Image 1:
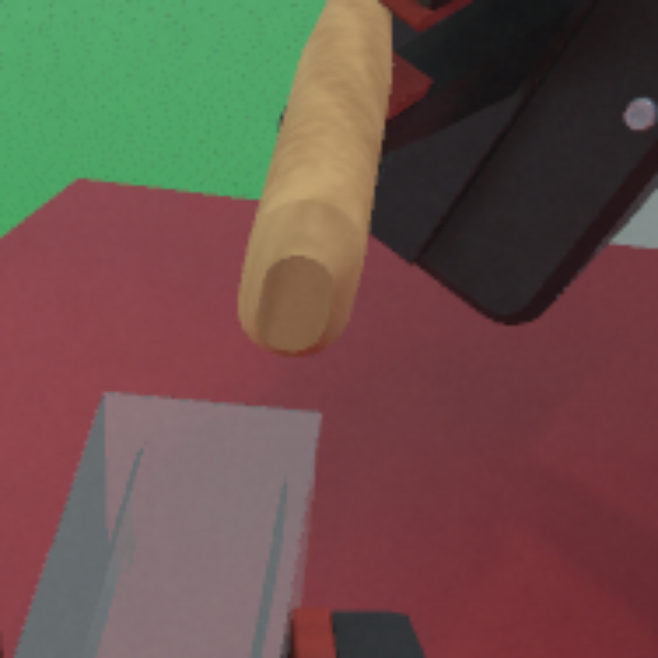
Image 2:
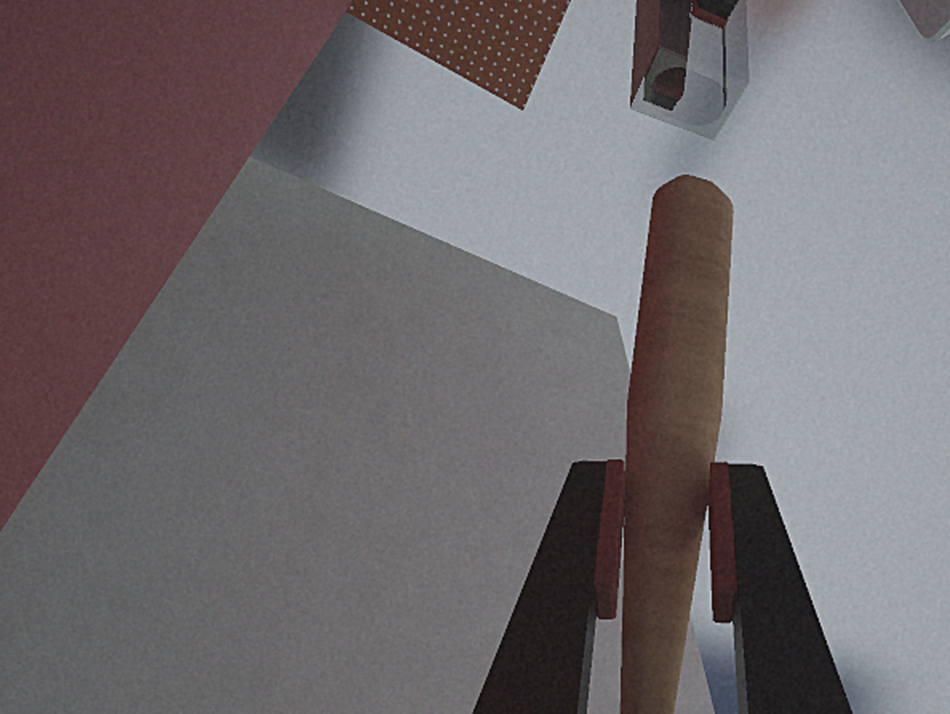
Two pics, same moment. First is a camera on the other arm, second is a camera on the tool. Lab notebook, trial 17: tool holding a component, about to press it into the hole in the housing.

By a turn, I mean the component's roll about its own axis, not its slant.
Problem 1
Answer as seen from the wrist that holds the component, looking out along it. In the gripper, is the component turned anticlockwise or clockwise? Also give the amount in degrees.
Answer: 17° clockwise
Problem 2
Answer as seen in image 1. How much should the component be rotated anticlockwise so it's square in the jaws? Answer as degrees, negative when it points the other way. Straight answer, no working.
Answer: -17
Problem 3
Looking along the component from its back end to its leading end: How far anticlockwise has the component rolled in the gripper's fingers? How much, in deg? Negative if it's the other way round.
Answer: -17
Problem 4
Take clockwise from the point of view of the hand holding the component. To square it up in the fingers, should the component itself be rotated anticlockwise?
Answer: yes
